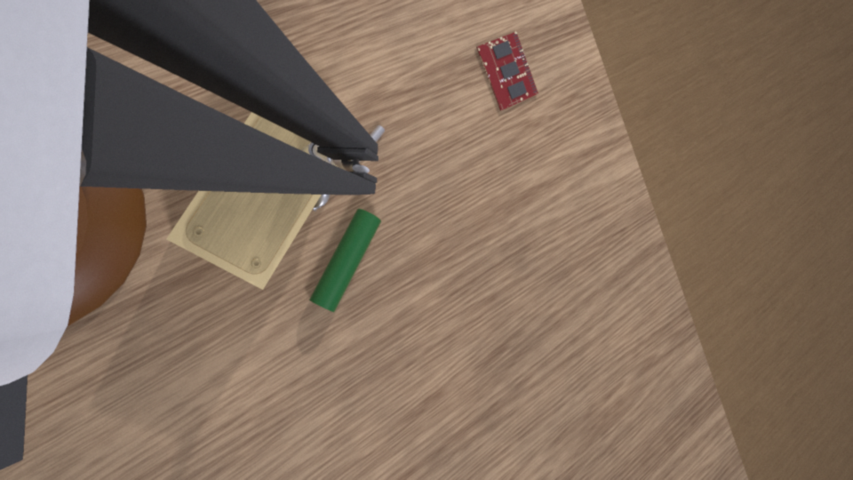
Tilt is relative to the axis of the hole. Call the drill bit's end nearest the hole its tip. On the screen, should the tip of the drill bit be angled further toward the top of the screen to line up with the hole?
No
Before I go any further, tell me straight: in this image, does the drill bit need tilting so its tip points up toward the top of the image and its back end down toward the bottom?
No
